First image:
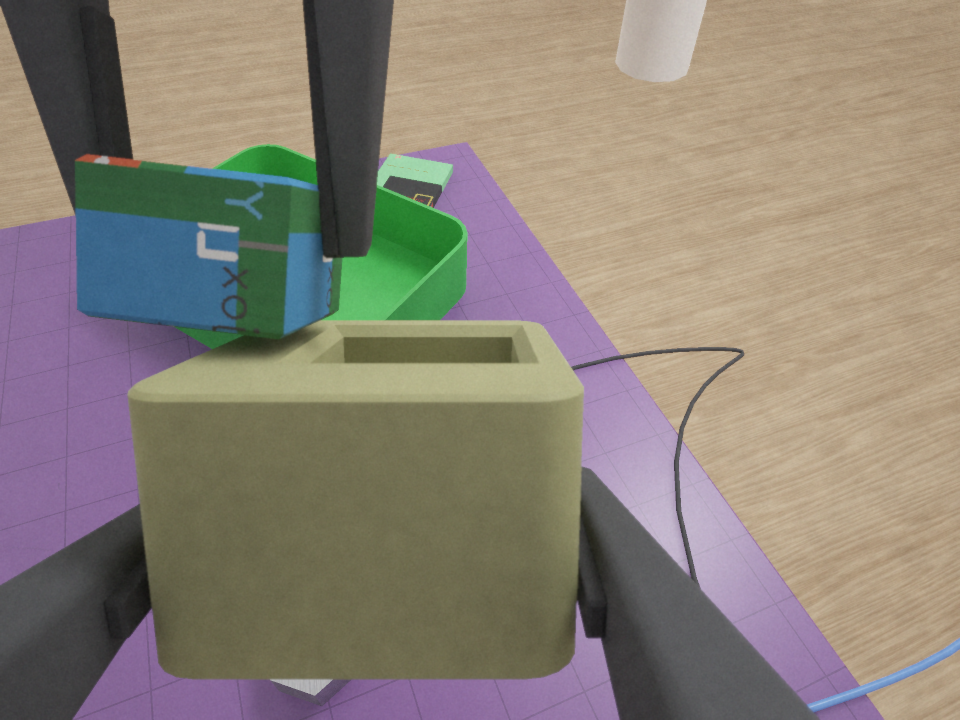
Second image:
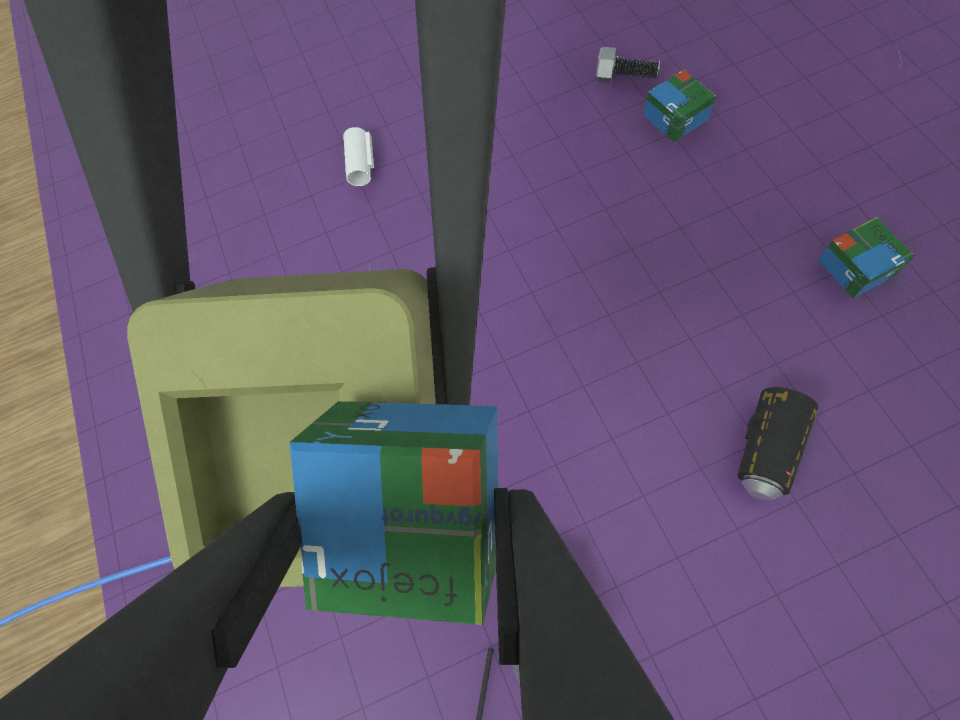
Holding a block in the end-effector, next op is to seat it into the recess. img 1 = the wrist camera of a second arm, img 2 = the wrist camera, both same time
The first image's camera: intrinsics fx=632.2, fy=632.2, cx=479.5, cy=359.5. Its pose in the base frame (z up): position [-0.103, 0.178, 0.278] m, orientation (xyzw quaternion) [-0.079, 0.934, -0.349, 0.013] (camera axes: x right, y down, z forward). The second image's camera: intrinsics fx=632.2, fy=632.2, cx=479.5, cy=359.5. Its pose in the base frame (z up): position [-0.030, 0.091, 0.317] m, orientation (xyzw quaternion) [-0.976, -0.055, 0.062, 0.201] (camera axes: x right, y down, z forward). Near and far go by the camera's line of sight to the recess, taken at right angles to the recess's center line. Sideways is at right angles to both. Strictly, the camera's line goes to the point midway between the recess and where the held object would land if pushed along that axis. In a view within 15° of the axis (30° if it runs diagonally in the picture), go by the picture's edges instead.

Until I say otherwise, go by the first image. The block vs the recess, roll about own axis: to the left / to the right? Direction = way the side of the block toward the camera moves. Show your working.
Across its leading end, its midline runs from [143, 305] to [308, 325]
Matched to the recess, that would run from [141, 306] to [309, 325]
So it's rolled about 2° to the left
Answer: Left

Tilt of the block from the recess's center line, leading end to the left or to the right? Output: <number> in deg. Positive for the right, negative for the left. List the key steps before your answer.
Leading end at [225, 315]
20 mm back along its center line: [230, 184]
If it were straight, that would be at [215, 183]
The difference has a component of 15.5 px to the right
At about 7.09 px/mm, that's 15.5 / 7.09 = 2.2 mm
Its back end leans asin(2.2 / 20) = 6° that way, so its leading end points to the left
Answer: -6
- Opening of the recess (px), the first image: [419, 340]
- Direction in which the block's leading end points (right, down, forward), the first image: [-0.11, 0.97, 0.20]
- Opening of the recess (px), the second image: [264, 475]
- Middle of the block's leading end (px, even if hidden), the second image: [420, 476]
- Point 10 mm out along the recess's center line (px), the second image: [243, 499]
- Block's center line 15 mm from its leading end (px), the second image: [397, 517]
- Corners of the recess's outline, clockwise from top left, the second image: [170, 401], [335, 393], [354, 546], [198, 551]
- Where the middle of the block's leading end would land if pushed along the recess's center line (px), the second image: [423, 467]
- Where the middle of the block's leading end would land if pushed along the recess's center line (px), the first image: [227, 341]

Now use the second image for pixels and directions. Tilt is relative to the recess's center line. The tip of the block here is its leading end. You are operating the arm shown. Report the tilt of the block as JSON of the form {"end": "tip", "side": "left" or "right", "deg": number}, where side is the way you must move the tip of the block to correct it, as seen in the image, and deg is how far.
{"end": "tip", "side": "left", "deg": 5}

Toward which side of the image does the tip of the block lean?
Right
